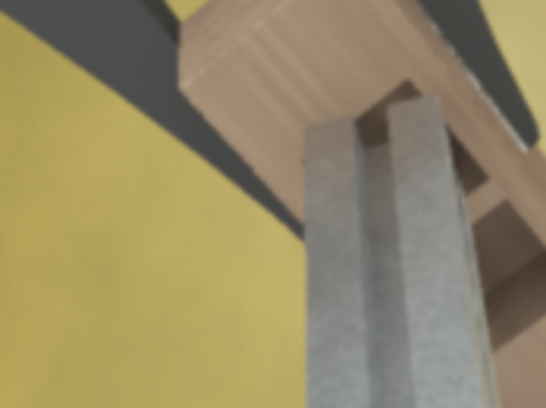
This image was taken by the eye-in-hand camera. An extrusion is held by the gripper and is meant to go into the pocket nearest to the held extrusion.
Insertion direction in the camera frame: [-0.14, -0.58, 0.80]
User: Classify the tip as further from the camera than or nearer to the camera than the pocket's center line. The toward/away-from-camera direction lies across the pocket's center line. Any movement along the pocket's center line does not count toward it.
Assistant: Nearer
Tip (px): (388, 171)
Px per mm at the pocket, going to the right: 6.5
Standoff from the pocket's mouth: 5 mm
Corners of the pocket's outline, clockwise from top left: (300, 162), (408, 77), (491, 178), (386, 258)
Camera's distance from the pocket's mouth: 28.2 cm
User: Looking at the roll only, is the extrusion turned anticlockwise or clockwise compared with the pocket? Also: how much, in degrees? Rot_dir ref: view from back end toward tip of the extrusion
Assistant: 23 degrees clockwise
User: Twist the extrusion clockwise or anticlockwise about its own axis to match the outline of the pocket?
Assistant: Anticlockwise
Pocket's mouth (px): (397, 170)
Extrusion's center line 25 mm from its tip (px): (395, 249)
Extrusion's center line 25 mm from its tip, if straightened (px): (403, 243)
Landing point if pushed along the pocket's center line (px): (385, 158)
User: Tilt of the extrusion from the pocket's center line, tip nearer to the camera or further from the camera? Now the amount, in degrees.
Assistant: 1 degree nearer
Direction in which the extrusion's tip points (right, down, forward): [-0.09, -0.61, 0.79]
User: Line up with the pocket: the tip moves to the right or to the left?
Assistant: Right
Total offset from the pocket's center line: 3 mm
